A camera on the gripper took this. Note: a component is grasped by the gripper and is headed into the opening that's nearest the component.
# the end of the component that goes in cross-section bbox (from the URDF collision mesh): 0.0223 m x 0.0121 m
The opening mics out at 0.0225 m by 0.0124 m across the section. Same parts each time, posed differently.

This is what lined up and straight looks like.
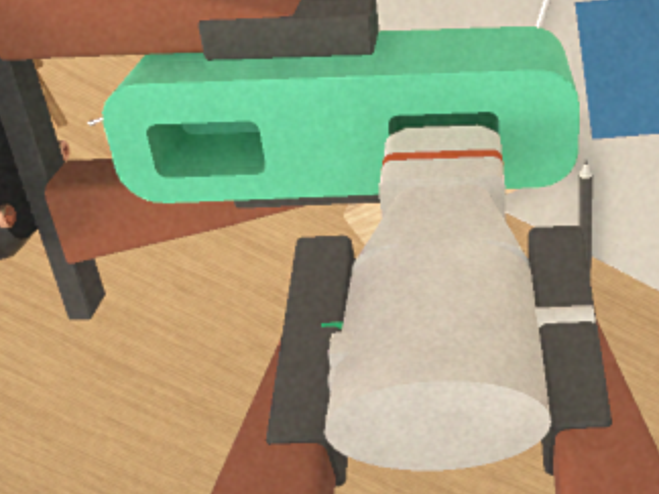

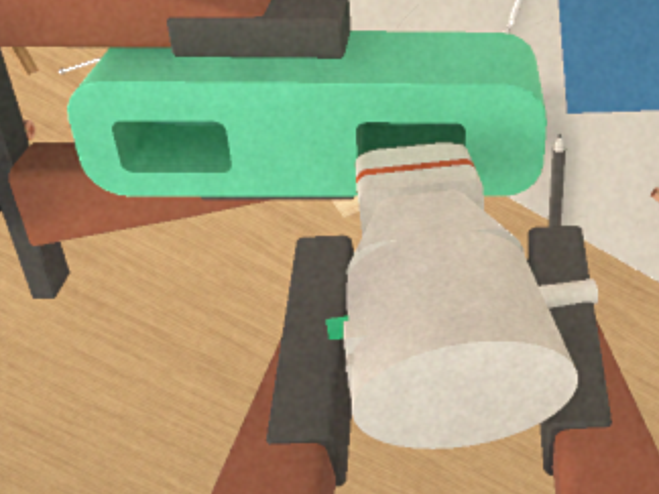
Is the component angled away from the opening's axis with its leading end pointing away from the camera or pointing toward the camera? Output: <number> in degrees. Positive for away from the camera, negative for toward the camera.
11

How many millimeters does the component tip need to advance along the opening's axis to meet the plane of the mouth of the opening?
4.1 mm

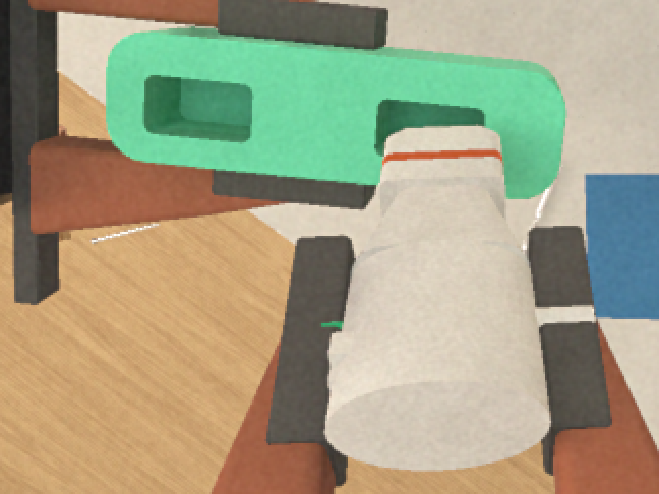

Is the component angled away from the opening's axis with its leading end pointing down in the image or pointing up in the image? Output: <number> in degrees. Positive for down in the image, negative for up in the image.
-18

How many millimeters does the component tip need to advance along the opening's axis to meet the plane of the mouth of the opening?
Unclear when looking along the axis: probably 0 to 8 mm. A side view would settle it.
